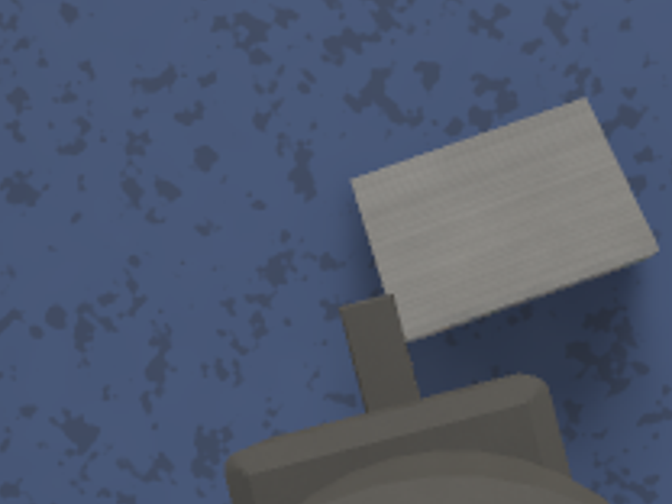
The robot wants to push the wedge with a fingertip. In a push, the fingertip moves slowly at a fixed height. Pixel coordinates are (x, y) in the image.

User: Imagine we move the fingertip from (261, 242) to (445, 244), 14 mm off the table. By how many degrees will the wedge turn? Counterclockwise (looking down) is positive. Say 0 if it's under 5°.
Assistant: 0
